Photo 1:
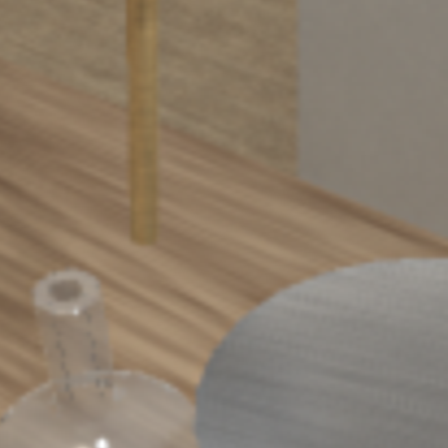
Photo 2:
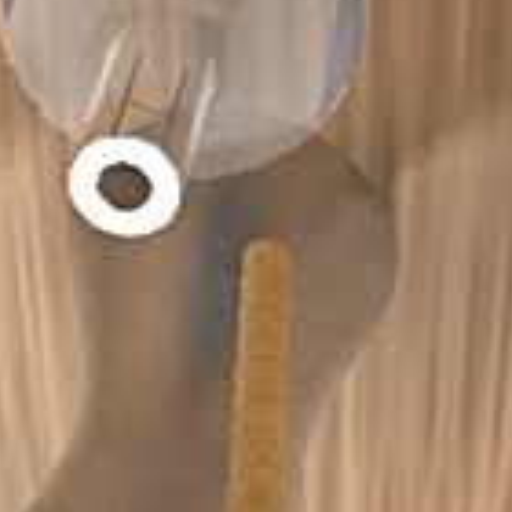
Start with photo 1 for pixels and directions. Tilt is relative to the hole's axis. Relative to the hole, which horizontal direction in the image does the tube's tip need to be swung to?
Right
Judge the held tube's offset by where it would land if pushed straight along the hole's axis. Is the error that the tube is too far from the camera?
Yes
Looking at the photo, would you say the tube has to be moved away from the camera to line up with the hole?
No
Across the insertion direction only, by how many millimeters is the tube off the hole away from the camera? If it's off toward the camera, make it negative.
+6.8 mm
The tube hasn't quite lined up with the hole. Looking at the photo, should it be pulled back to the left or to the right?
It should be pulled back to the left.
